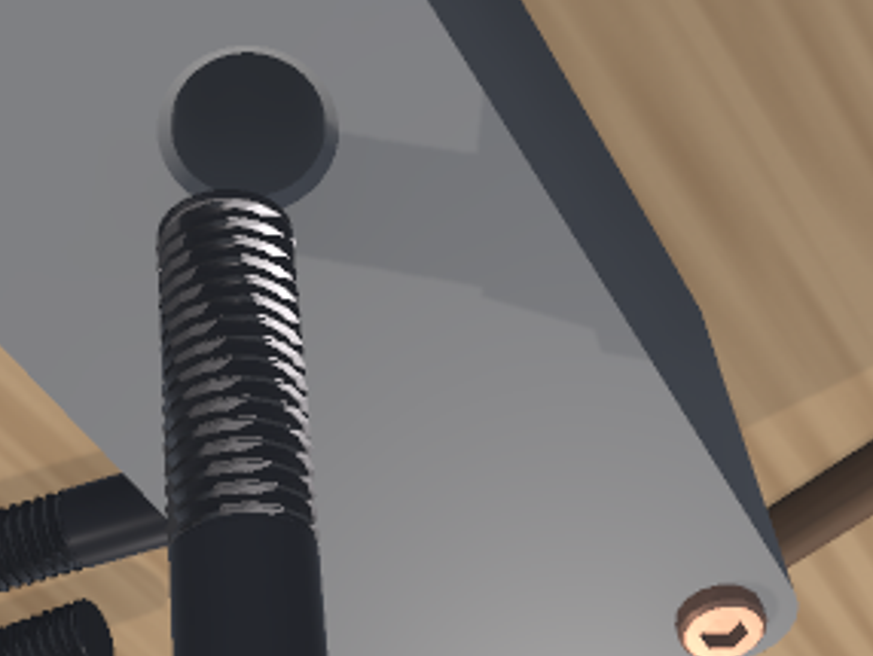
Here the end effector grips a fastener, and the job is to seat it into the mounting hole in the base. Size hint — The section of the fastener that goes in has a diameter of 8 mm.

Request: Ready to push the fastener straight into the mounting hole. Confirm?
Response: Not yet. Swing the fastener's back end 4° left and 19° closer to the camera, pivoting on its leading end. Shift the fastener 1.2 mm right and 4.2 mm closer to the camera. Then push it straight in.
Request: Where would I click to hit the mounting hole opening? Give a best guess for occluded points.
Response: (248, 133)
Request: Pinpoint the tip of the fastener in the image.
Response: (224, 232)
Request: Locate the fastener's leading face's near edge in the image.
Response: (226, 186)
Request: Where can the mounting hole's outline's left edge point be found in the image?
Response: (170, 131)
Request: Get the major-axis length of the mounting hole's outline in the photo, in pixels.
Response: 156
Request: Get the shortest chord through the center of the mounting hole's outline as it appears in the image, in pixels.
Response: 144
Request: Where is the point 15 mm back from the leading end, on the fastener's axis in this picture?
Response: (238, 457)
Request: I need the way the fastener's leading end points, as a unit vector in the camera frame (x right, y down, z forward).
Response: [-0.06, -0.91, 0.42]
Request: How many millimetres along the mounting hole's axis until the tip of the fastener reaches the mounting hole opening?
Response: 3.6 mm
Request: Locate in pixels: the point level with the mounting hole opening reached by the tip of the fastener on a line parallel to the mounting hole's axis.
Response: (225, 199)
